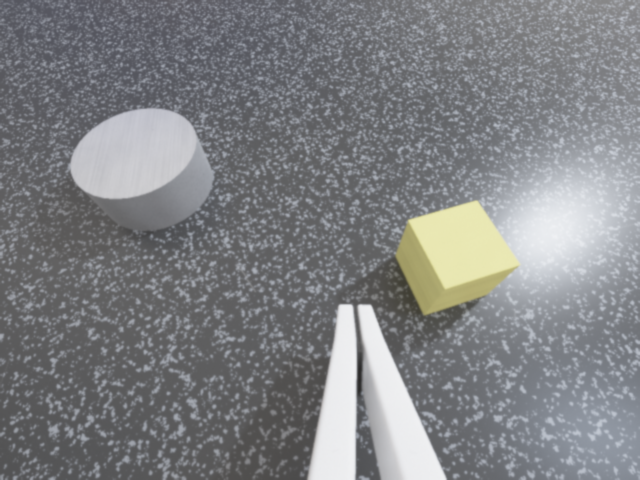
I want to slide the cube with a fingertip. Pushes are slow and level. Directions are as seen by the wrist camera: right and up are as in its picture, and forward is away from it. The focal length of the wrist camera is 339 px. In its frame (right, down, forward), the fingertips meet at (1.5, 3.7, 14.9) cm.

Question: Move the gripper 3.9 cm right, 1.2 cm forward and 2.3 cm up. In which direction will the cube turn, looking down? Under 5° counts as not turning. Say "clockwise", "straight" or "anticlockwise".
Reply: straight

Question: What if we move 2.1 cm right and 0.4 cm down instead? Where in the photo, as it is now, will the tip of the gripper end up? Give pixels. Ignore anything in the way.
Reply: (402, 334)
